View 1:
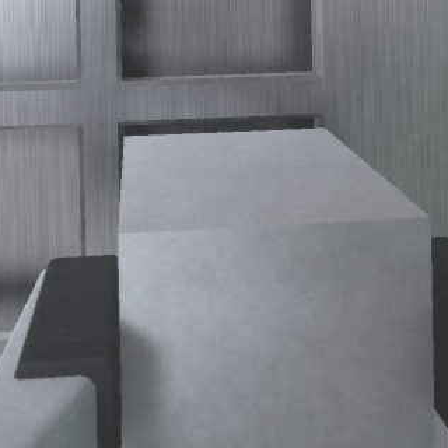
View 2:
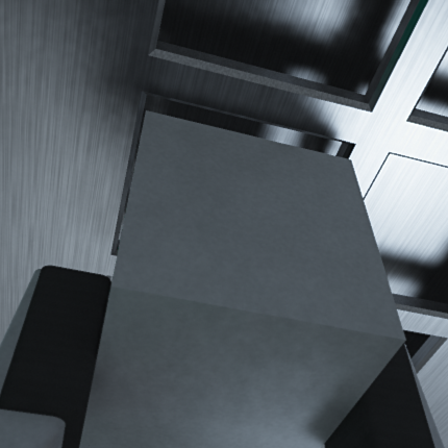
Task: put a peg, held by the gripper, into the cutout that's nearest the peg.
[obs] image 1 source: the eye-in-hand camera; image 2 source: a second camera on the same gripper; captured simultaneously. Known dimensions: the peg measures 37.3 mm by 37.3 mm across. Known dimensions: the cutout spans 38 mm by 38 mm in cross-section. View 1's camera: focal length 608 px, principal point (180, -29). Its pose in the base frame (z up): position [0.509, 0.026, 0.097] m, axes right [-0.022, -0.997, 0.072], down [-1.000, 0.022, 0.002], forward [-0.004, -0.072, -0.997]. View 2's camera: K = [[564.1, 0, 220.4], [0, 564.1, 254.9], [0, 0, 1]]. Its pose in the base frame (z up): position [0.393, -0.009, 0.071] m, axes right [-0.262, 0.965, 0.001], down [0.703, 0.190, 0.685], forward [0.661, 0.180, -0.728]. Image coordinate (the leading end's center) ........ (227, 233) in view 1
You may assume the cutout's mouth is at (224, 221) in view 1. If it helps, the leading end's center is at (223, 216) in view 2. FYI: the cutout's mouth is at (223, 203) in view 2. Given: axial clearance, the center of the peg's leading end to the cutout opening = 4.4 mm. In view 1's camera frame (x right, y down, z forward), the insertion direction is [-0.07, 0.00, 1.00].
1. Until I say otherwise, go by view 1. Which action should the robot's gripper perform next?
It's lined up and straight, so guide it straight in.

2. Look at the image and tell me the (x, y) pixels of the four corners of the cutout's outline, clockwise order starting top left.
(122, 126), (319, 118), (323, 314), (127, 326)

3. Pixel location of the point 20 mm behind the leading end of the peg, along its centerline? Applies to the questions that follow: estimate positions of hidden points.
(247, 290)

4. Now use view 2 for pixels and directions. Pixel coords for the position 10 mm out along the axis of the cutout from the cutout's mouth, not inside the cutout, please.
(223, 236)

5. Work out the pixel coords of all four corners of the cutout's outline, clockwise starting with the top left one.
(146, 97), (349, 146), (281, 284), (115, 252)

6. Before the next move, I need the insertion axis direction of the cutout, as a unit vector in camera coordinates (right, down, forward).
[0.00, -0.69, 0.73]

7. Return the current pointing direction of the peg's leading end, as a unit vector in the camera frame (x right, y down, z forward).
[0.00, -0.68, 0.73]

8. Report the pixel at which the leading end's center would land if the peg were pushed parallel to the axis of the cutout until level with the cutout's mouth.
(223, 202)

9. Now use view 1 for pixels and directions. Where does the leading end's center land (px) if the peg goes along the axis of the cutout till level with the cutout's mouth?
(224, 223)

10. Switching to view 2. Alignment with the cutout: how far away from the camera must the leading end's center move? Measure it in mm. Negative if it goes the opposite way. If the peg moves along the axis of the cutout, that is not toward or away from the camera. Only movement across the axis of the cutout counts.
0.3
